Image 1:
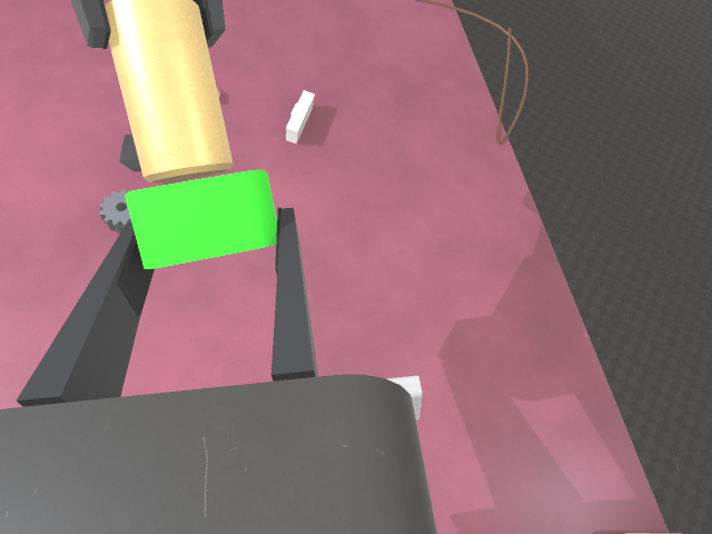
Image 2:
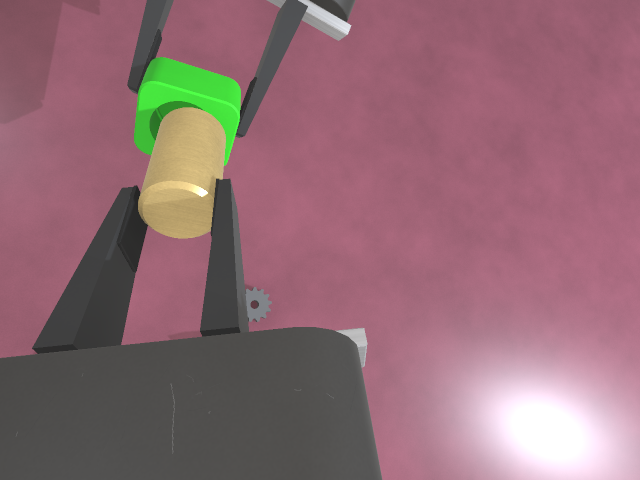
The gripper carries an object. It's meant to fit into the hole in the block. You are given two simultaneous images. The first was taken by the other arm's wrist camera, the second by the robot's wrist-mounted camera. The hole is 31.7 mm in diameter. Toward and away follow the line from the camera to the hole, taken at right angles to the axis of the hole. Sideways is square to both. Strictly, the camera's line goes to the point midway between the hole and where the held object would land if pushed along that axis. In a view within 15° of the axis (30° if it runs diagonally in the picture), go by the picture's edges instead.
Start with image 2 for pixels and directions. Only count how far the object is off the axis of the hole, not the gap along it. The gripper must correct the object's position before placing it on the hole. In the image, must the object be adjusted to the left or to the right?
To the left
